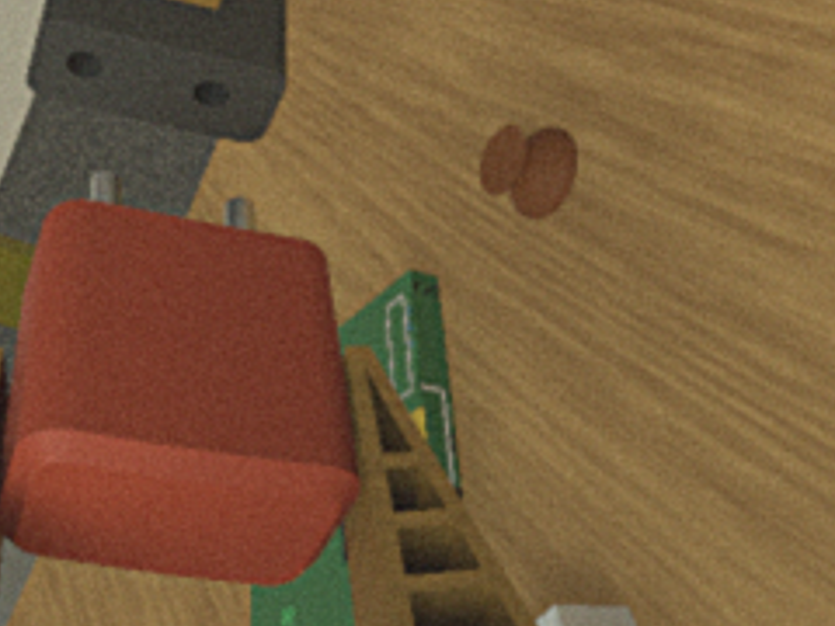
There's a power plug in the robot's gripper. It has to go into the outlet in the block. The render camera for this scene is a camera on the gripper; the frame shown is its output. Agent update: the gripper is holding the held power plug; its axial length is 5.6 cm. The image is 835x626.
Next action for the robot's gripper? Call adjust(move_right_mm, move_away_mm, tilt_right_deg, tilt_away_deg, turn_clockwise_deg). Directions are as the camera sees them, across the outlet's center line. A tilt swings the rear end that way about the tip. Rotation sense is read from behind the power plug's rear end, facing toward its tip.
adjust(-5.5, -6.4, -4, 10, 0)
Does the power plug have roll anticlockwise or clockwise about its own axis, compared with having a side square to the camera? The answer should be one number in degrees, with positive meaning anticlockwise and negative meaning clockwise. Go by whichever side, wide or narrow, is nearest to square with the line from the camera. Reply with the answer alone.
-15
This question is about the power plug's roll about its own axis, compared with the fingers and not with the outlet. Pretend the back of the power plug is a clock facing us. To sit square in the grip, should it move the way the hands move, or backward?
It should move backward, 15°.
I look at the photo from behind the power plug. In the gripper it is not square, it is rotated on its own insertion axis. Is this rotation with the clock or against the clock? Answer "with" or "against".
with
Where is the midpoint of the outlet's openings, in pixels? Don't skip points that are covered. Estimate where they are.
[148, 79]
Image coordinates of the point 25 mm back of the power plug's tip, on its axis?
[173, 322]
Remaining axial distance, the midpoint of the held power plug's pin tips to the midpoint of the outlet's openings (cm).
1.56 cm
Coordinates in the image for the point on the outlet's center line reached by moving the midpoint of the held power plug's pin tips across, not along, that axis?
[137, 159]
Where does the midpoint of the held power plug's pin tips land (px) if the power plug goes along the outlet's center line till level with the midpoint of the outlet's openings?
[181, 114]
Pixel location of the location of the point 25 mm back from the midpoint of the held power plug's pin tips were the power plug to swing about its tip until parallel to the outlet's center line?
[157, 341]
